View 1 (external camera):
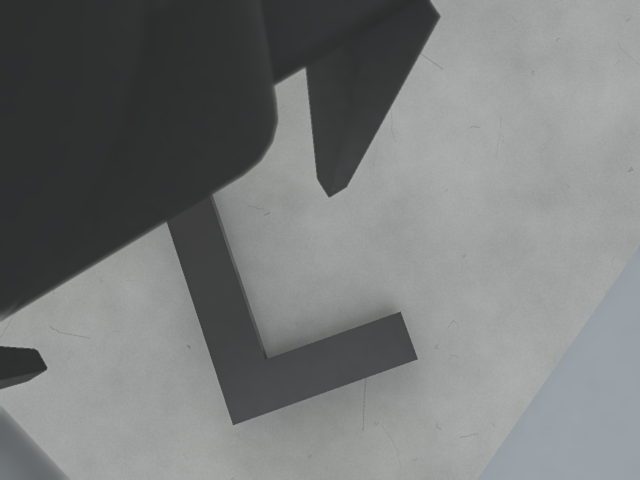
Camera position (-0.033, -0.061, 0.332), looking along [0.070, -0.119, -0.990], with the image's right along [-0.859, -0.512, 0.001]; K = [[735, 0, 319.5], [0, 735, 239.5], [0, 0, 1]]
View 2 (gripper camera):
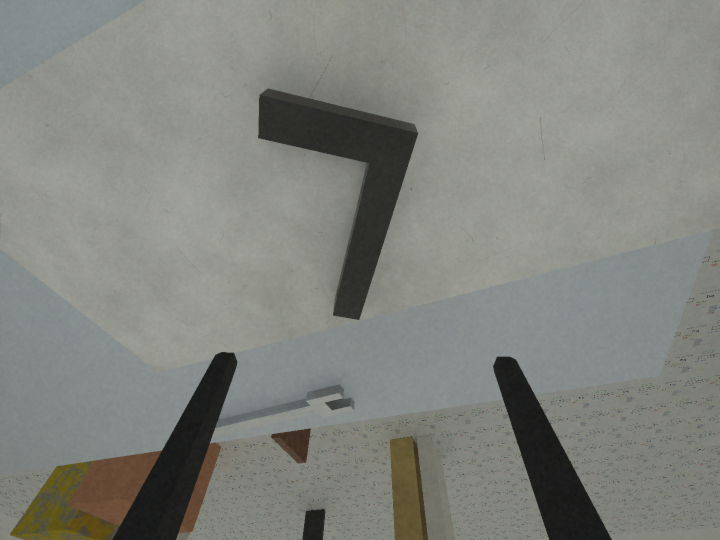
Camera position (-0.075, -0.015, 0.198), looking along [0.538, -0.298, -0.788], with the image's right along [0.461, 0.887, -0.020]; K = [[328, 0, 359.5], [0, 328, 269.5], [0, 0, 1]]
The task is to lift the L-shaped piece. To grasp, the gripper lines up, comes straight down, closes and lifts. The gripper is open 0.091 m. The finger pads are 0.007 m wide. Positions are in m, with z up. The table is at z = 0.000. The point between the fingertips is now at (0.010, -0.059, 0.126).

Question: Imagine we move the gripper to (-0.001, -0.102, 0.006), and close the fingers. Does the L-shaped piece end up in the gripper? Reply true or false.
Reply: false

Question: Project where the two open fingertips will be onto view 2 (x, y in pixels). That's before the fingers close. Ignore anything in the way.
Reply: (232, 216) and (368, 217)

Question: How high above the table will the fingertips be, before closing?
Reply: 0.006 m
